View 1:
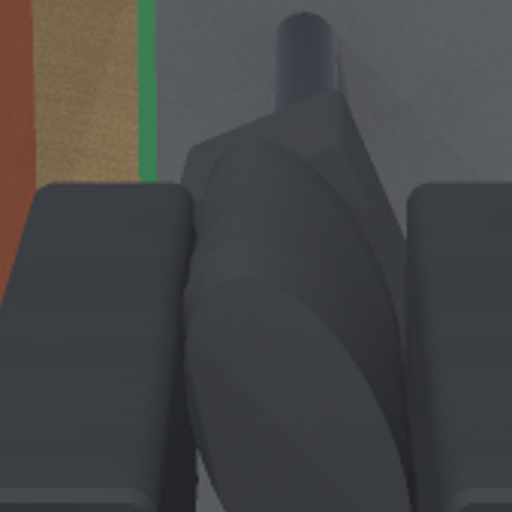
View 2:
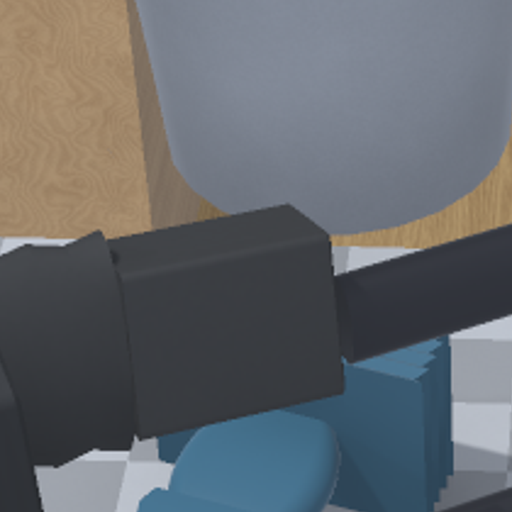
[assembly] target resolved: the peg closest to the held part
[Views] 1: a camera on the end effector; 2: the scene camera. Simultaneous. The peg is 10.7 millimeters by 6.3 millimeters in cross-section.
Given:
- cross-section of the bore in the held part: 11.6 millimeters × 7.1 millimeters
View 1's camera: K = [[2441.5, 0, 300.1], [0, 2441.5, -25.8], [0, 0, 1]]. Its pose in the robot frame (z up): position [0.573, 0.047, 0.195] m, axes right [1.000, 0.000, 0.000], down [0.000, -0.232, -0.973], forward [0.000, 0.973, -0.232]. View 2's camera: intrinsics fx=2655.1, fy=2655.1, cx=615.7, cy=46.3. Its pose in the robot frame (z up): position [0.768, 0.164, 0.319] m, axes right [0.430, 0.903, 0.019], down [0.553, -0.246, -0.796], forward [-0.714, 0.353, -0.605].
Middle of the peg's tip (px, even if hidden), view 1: (305, 259)
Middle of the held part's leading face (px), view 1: (305, 218)
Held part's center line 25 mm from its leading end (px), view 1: (303, 307)
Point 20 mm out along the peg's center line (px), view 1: (306, 356)
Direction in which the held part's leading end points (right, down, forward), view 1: [0.01, -0.14, 0.99]
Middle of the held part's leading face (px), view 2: (317, 297)
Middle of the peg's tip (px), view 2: (341, 320)
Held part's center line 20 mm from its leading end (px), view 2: (129, 337)
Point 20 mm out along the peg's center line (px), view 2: (157, 376)
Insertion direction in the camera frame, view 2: [0.90, -0.25, 0.35]
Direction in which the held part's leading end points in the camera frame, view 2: [0.90, -0.17, 0.40]
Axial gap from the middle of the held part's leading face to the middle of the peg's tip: 0.002 m
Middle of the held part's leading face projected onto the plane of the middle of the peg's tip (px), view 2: (339, 290)
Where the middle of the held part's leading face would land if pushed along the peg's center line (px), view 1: (305, 208)
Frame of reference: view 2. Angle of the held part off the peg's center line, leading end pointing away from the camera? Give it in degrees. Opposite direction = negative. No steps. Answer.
3
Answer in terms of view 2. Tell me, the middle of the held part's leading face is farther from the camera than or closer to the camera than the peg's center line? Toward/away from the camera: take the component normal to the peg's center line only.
Closer
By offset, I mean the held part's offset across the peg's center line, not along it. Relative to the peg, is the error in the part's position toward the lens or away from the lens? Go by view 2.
Toward the lens
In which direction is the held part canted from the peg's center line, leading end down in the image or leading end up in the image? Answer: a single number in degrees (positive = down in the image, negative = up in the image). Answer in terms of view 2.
4
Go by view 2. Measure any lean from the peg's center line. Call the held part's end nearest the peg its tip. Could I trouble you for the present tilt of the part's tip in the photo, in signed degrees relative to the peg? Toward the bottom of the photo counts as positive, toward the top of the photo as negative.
+4°
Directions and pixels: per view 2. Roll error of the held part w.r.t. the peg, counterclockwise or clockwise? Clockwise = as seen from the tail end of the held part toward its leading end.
Counterclockwise
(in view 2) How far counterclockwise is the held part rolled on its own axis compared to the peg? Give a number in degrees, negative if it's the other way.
23
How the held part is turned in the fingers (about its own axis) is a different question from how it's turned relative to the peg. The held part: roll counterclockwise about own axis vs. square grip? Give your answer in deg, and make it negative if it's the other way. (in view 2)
23
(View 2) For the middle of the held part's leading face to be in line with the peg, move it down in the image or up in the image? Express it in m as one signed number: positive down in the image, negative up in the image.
0.003
